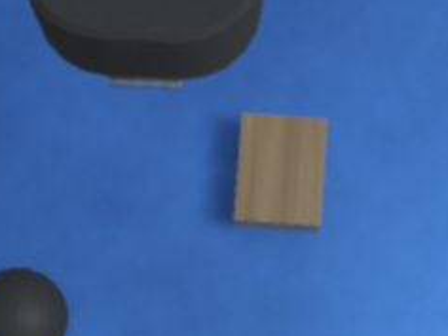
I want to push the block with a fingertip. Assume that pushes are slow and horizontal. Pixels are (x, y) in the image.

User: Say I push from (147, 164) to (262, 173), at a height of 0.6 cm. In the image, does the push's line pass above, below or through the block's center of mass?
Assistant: Through it

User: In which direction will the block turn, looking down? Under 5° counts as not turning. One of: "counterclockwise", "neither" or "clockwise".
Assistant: neither
